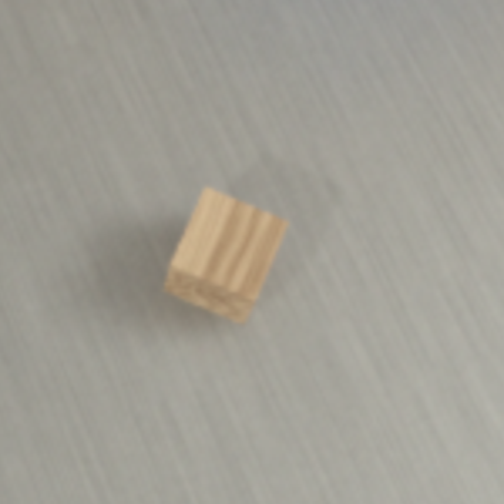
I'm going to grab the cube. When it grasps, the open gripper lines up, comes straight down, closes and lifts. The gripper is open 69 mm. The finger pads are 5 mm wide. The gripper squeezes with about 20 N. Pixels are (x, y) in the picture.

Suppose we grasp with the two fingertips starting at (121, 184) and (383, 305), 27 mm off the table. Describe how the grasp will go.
The fingers miss it, and close on air.
